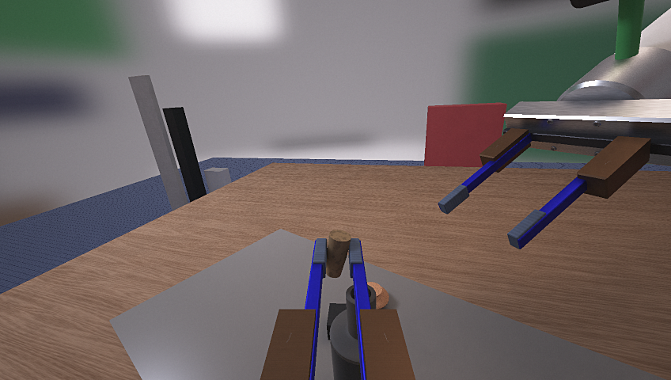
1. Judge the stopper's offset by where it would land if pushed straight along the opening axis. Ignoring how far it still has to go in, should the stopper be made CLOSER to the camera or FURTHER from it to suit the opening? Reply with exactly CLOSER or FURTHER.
CLOSER

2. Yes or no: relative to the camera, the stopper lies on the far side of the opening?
Yes

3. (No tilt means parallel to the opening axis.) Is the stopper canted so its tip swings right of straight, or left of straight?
Left

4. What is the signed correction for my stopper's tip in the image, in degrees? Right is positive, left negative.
12.4°

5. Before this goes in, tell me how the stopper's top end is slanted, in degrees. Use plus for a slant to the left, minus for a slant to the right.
-12.4°

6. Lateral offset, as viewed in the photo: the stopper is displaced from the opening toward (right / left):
Left

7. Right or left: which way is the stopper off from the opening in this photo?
It's off to the left.

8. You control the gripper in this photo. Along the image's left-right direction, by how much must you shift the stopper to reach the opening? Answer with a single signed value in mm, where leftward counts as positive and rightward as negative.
-19.1 mm
